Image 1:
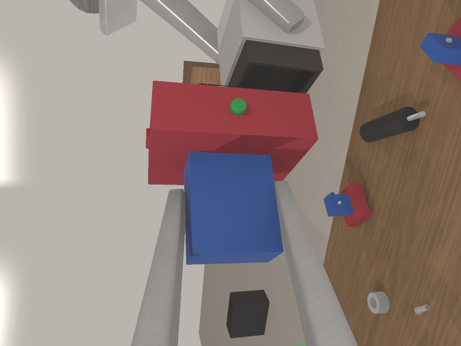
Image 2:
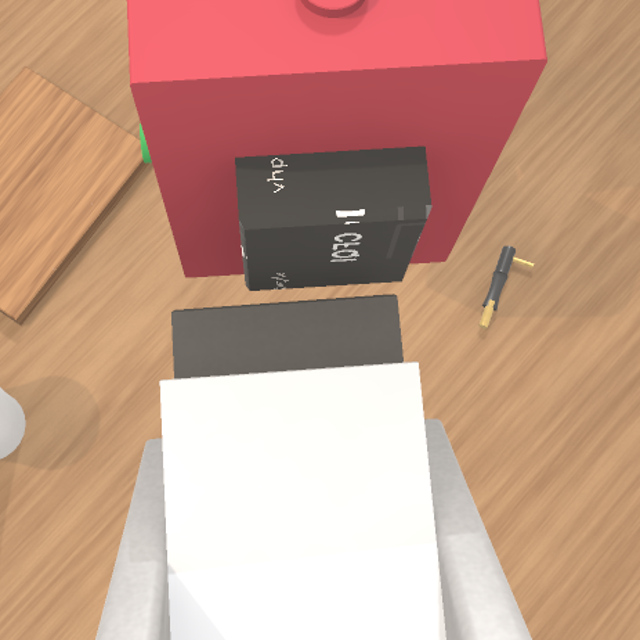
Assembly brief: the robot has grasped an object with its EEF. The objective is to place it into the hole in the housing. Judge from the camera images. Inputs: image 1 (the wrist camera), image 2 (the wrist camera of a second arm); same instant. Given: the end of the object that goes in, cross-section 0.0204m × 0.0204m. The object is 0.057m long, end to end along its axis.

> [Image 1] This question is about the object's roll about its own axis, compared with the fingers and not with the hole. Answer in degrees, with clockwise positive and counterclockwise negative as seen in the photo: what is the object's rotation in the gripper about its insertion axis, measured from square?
+15°
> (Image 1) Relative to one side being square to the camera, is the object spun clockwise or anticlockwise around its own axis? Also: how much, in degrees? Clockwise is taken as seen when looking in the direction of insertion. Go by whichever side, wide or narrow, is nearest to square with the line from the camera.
clockwise, 14°
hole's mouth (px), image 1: (272, 90)
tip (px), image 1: (221, 102)
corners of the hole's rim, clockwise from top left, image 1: (252, 65), (315, 73), (289, 111), (234, 106)
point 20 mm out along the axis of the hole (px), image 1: (279, 137)
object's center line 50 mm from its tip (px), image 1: (231, 235)
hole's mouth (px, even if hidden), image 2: (286, 333)
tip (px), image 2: (330, 258)
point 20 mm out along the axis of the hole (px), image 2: (276, 195)
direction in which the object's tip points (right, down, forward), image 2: [0.07, 0.98, -0.20]
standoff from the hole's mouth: 3.2 mm
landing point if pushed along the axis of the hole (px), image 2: (332, 284)
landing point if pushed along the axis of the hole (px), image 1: (220, 95)
